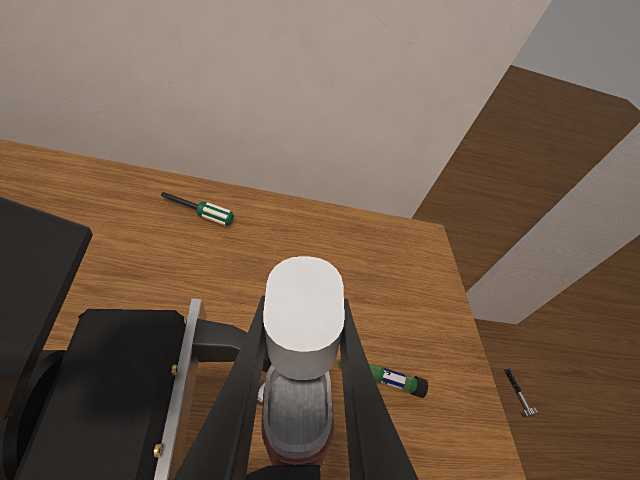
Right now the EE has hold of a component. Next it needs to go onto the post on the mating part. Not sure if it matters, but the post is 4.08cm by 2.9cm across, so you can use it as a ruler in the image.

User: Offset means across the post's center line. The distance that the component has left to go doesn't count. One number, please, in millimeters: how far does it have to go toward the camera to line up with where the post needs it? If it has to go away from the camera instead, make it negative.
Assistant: +29.8 mm
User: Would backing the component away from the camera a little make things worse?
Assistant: Yes
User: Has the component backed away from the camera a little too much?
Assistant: Yes
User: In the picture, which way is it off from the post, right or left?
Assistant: right
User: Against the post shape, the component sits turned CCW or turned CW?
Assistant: CW
